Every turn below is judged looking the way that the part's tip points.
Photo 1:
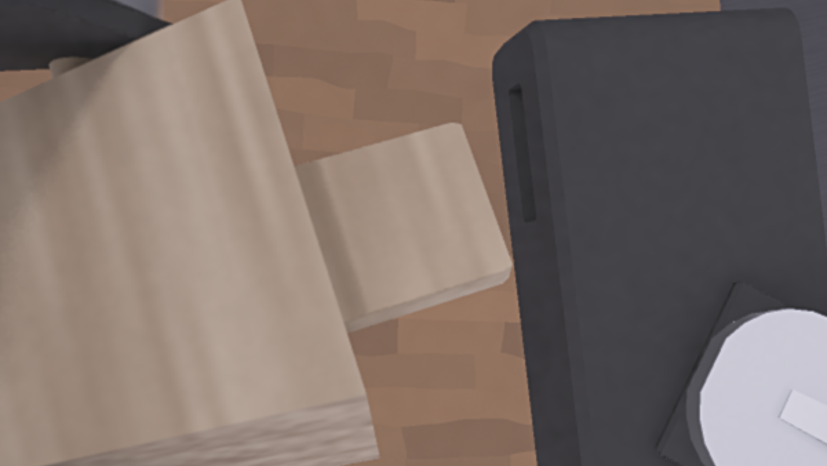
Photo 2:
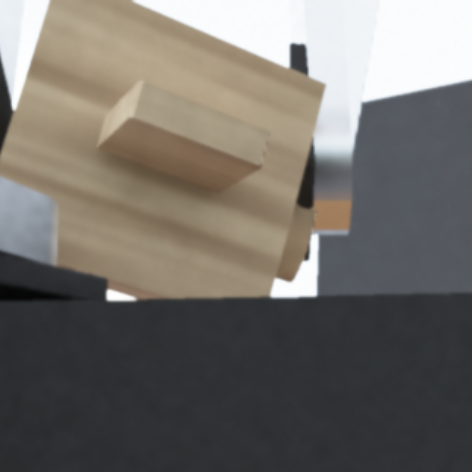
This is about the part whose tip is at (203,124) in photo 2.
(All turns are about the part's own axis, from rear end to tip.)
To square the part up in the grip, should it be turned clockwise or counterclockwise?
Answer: Clockwise
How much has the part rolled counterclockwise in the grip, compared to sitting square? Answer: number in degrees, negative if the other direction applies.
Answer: 17.1
